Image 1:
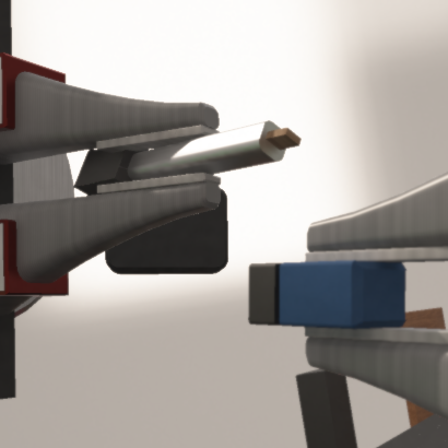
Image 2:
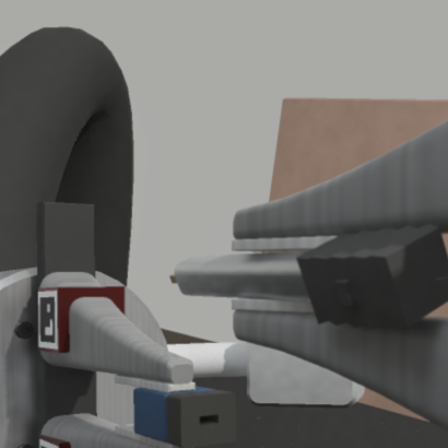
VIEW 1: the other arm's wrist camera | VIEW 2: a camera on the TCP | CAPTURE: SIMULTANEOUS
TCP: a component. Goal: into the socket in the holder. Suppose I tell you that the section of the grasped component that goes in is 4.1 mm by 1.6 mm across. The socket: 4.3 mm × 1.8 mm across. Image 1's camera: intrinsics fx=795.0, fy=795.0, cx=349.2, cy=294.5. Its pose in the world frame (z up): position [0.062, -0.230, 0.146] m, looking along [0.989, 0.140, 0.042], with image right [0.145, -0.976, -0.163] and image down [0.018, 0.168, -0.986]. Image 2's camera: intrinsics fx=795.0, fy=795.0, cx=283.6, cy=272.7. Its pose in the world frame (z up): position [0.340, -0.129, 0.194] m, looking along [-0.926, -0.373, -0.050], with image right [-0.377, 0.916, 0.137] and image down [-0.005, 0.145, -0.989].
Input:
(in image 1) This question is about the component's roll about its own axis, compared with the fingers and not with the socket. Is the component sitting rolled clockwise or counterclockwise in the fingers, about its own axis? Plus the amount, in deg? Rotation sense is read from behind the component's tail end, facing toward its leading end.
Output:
23° counterclockwise
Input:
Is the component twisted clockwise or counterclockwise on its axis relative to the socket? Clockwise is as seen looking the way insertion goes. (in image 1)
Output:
counterclockwise
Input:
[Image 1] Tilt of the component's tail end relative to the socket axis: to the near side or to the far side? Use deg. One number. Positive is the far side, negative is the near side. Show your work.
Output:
Leading end at (293, 136)
50 mm back along its center line: (135, 172)
If it were straight, that would be at (139, 164)
The difference has a component of 4.9 px to the near side
At about 3.78 px/mm, that's 4.9 / 3.78 = 1.3 mm
Its tail end leans asin(1.3 / 50) = 1° that way, so its leading end points to the far side
So: -1
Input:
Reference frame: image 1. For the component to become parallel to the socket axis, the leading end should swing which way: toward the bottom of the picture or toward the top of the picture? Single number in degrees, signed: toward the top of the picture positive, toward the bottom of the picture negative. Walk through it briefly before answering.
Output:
Leading end at (293, 136)
50 mm back along its center line: (135, 172)
If it were straight, that would be at (139, 164)
The difference has a component of 7.5 px toward the bottom of the picture
At about 4.49 px/mm, that's 7.5 / 4.49 = 1.7 mm
Its tail end leans asin(1.7 / 50) = 2° that way, so its leading end points toward the top of the picture
So: -2
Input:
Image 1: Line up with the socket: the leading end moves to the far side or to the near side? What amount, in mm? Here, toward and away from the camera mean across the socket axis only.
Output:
13.2 mm to the near side
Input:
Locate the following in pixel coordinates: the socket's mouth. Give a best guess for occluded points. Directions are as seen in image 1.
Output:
(276, 294)
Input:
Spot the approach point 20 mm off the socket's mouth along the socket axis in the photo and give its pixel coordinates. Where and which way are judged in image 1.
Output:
(203, 293)
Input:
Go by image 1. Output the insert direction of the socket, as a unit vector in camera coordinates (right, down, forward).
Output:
[0.75, 0.01, -0.66]
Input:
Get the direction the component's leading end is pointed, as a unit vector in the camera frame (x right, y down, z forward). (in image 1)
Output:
[0.76, -0.03, -0.65]
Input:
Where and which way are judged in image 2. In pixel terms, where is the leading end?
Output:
(178, 275)
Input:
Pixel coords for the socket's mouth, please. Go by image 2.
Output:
(209, 419)
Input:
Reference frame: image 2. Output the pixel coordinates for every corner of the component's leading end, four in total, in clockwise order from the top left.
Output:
(168, 275), (186, 267), (188, 275), (171, 283)
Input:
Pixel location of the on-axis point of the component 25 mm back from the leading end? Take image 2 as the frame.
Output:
(250, 275)
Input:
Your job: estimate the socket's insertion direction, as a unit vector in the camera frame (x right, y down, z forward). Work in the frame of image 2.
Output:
[-0.57, 0.04, 0.82]
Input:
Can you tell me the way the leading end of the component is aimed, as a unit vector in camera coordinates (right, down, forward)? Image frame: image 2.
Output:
[-0.59, 0.00, 0.81]
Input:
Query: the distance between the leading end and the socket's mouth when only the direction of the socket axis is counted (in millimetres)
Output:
5.2
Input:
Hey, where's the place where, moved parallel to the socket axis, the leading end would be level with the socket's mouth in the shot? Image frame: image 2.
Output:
(166, 276)
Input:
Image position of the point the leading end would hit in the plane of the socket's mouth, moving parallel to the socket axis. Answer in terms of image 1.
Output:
(314, 132)
